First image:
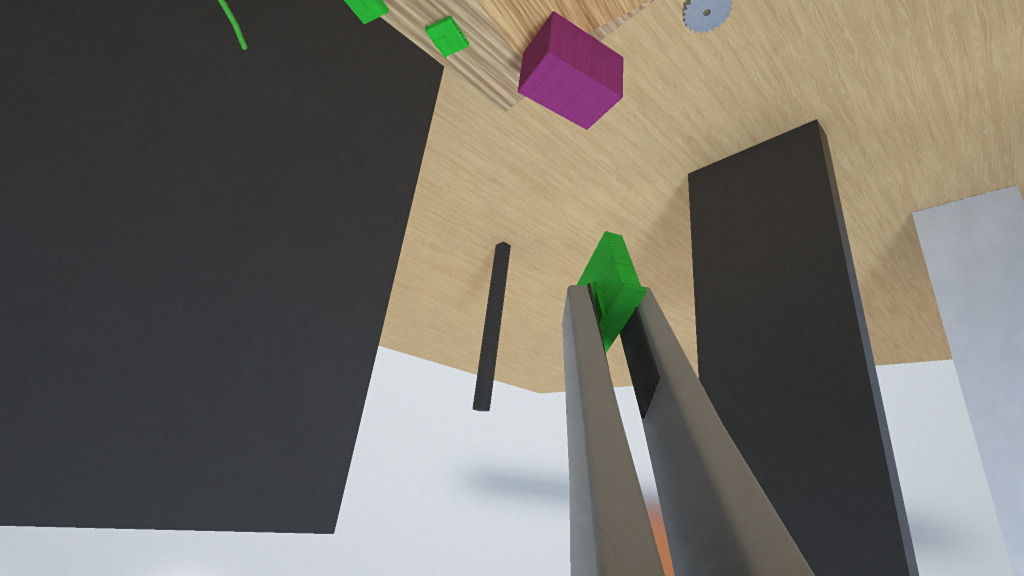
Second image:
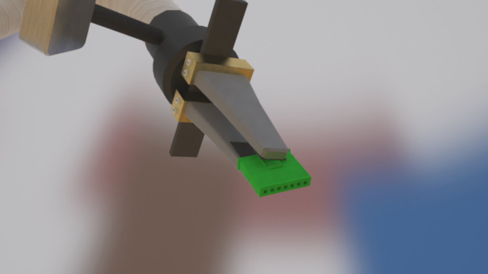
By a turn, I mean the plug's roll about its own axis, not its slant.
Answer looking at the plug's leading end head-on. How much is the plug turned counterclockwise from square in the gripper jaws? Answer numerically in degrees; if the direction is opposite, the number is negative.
15
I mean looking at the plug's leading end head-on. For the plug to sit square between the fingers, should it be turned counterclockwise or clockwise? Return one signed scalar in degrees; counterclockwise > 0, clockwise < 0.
-15
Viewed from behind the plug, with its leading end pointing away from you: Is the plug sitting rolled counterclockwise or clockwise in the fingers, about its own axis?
Clockwise
